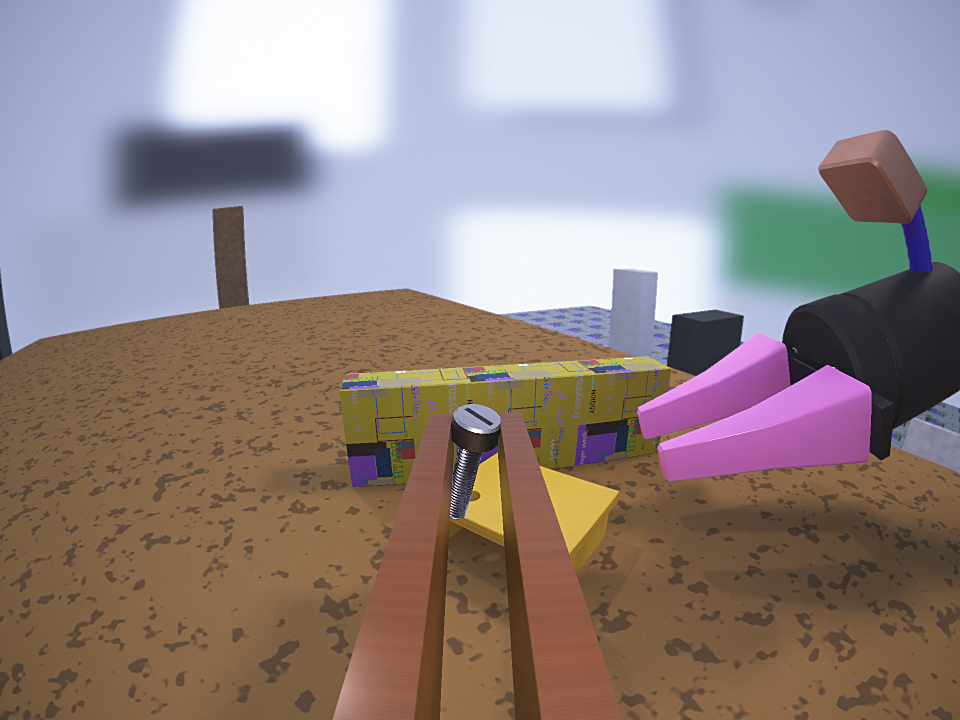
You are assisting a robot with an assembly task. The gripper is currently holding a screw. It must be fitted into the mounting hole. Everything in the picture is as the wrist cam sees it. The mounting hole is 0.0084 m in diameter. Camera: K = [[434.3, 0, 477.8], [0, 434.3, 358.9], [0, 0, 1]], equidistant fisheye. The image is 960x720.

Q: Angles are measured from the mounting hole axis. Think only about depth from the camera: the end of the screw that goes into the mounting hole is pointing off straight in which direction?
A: Away from the camera
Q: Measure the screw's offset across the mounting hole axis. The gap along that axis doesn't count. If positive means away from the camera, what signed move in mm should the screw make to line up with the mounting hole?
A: +22.2 mm
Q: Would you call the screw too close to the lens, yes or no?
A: Yes
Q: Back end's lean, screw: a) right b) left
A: a
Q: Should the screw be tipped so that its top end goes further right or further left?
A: left
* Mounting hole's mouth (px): (470, 495)
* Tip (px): (455, 512)
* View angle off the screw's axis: 44°
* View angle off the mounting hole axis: 56°
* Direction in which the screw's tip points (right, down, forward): [-0.20, 0.88, 0.43]
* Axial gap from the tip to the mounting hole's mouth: 8.1 mm
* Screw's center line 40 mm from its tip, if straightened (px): (452, 410)
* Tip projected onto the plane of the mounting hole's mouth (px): (456, 529)
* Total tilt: 15°
